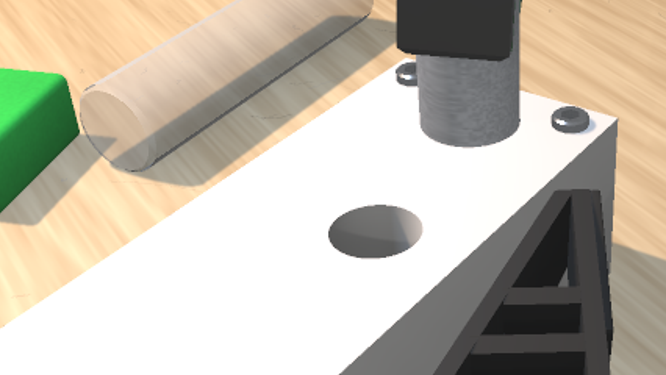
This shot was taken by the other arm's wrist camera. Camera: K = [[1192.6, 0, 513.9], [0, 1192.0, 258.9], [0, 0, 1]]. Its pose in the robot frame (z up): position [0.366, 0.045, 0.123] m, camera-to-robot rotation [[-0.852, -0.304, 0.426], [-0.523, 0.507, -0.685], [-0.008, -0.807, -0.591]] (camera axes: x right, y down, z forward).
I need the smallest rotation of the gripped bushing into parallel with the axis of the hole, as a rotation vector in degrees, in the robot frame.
[0, 0, 0]

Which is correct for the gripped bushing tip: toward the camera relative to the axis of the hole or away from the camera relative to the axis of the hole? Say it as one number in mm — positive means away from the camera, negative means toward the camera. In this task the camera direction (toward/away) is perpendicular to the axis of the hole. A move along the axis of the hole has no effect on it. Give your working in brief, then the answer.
Tip at (470, 121), hole at (375, 230)
Gap along the axis ≈ 18.1 mm
Pushed straight in, it lands at (474, 239)
Its miss has a component of 14.6 px toward the camera
Scale that way ≈ 4.23 px/mm
Offset = 14.6 / 4.23 = 3.5 mm
So: -3.5

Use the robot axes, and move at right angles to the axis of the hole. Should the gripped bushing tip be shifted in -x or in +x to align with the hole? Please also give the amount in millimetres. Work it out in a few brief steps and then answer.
Move right ≈ -13.2 mm, along [-0.80, -0.60, 0.00]
Move away from the camera ≈ 3.4 mm, along [0.60, -0.80, 0.00]
x: -13.2 × -0.8 + 3.4 × 0.6 = 12.6 mm
So: +x, 12.6 mm

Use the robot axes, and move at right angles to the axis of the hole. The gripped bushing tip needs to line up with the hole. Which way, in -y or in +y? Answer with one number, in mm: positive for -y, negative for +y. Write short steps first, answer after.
Move right ≈ -13.2 mm, along [-0.80, -0.60, 0.00]
Move away from the camera ≈ 3.4 mm, along [0.60, -0.80, 0.00]
y: -13.2 × -0.6 + 3.4 × -0.8 = 5.2 mm
So: -5.2

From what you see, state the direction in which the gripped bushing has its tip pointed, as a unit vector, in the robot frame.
[0.00, 0.00, -1.00]
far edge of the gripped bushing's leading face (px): (466, 97)
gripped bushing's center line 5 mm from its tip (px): (468, 86)
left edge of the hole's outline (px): (328, 233)
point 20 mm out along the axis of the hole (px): (363, 100)
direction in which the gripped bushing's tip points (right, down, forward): [0.01, 0.81, 0.59]
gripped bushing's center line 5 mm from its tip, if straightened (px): (468, 86)
